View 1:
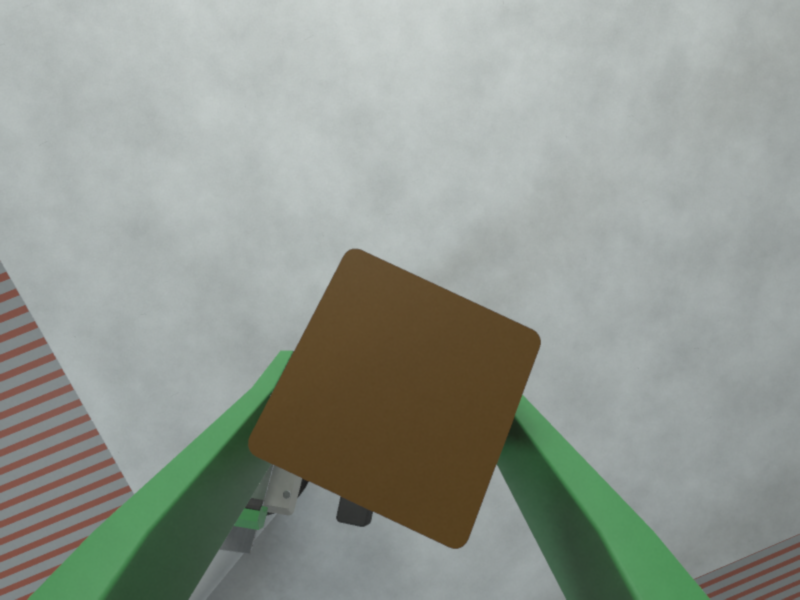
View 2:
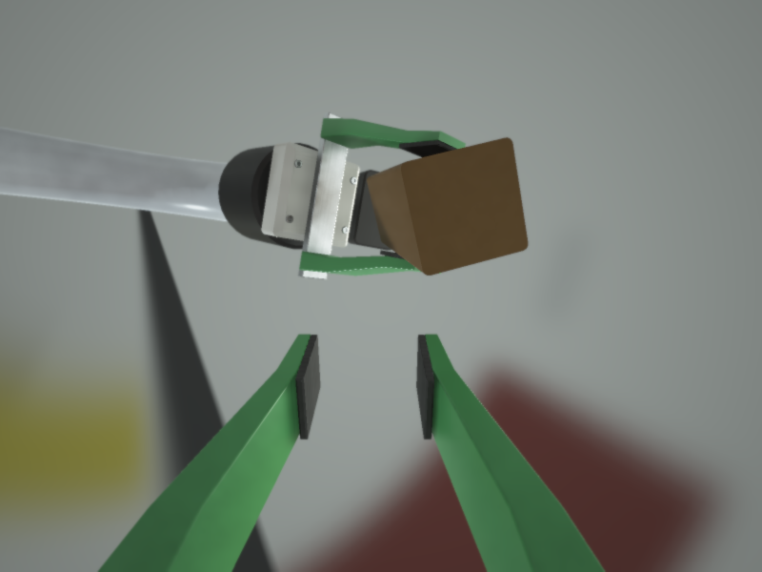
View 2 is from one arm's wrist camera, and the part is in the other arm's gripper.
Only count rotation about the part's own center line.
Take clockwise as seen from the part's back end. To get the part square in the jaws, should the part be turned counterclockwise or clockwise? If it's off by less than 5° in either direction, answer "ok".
counterclockwise
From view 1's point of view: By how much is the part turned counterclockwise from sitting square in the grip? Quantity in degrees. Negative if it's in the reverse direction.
-24
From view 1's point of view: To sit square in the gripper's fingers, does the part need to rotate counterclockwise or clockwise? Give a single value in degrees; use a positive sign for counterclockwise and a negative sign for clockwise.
24
